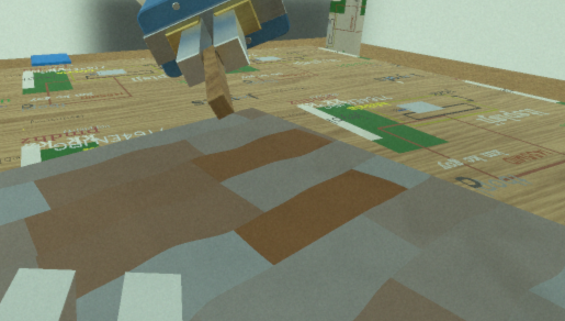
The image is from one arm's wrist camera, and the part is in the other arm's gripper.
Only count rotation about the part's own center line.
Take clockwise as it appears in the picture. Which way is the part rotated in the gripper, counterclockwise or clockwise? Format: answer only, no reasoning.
counterclockwise

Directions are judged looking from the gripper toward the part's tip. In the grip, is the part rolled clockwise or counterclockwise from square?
clockwise

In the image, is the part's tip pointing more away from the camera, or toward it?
toward
